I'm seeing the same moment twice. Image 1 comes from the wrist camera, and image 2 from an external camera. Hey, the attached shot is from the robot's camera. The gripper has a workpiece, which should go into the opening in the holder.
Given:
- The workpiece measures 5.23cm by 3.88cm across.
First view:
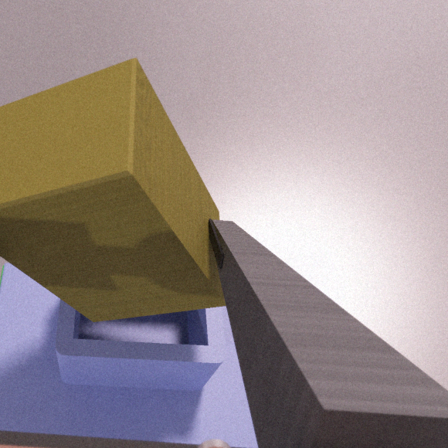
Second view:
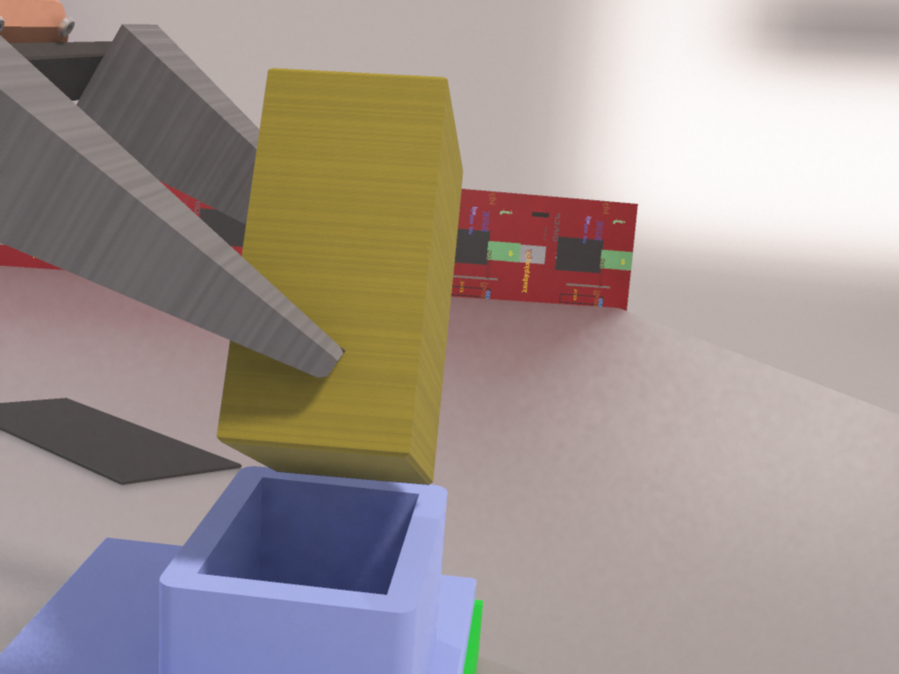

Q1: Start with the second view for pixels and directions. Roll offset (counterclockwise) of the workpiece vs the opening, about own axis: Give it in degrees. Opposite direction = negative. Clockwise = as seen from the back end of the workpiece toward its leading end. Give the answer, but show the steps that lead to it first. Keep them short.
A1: Across its leading end, its midline runs from [251, 458] to [418, 472]
Matched to the opening, that would run from [251, 458] to [418, 473]
So it's rolled about 1° clockwise
=> -1
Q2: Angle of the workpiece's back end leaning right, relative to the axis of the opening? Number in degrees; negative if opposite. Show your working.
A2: Leading end at [334, 465]
50 mm back along its center line: [359, 248]
If it were straight, that would be at [345, 241]
The difference has a component of 16.1 px right
At about 4.6 px/mm, that's 16.1 / 4.6 = 3.5 mm
Its back end leans asin(3.5 / 50) = 4° that way, so its leading end points left
=> 4
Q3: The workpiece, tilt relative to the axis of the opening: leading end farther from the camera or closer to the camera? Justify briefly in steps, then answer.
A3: If it were straight, the workpiece would be seen about 68° from end-on
It's seen about 96° from end-on
Its back end leans 96 - 68 = 28° farther from the camera, so its leading end points closer to the camera
=> Closer
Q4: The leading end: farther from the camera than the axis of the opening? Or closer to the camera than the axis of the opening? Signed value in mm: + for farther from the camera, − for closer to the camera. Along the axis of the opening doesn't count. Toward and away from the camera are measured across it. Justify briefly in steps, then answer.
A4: The second view: leading end at [334, 465], opening at [318, 530]
The first view: leading end at [157, 267], opening at [141, 295]
Let g be the gap along the axis, d the offset away from the second view's camera, and s the offset to the right in the second view
s ≈ 2.9 mm
In the second view it looks 14.0 mm out along the axis: 0.91 g + 0.42 d = 14.0
In the first view it looks 3.9 mm across the axis (right is positive): -0.93 d - 0.36 s = 3.9
Solving: g = 17.8 mm, d = -5.3 mm
=> -5.3
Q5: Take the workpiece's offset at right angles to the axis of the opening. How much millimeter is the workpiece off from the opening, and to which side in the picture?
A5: 2.9 mm to the right
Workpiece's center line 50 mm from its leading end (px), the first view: [97, 200]
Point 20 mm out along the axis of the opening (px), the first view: [145, 273]
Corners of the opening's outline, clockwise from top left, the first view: [80, 250], [201, 256], [208, 345], [73, 338]
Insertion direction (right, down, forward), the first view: [-0.03, 0.56, 0.83]
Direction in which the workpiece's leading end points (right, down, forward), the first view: [0.45, 0.51, 0.74]
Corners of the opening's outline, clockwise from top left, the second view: [262, 477], [419, 493], [387, 595], [196, 573]
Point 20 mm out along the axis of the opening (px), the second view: [322, 447]
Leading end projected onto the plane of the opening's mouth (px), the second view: [330, 540]
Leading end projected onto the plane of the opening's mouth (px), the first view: [152, 287]
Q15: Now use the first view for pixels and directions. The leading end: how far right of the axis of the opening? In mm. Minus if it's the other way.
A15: 3.8
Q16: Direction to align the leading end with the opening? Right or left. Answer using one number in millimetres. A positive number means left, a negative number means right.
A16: 3.8
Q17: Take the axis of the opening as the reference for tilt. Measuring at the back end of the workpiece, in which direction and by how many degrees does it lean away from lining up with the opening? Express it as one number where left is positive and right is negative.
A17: +27°
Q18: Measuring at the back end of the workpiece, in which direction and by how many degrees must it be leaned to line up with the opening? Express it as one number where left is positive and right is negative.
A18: -27°
